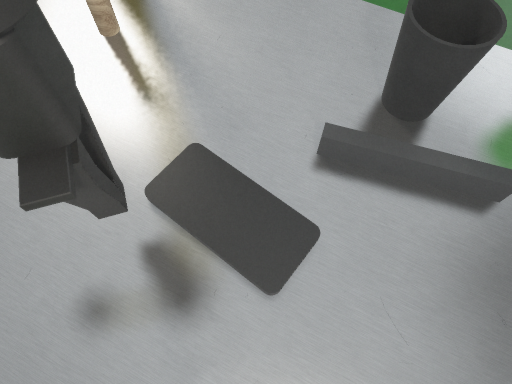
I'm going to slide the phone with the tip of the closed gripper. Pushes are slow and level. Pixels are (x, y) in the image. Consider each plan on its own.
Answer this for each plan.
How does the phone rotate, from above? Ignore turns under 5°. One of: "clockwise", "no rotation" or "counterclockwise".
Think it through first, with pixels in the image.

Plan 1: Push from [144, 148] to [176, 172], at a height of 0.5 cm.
Center of mass: [230, 212]
The line of the push goes through the center of mass.
That leaves almost no lever to turn it.
Answer: no rotation

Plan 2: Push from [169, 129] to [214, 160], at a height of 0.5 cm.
Center of mass: [230, 212]
Looking along the push, its line passes 3.1 cm left of the center of mass.
Pushing on the left turns it clockwise.
Answer: clockwise

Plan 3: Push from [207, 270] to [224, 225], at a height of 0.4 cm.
Center of mass: [230, 212]
Looking along the push, its line passes 0.1 cm left of the center of mass.
That leaves almost no lever to turn it.
Answer: no rotation
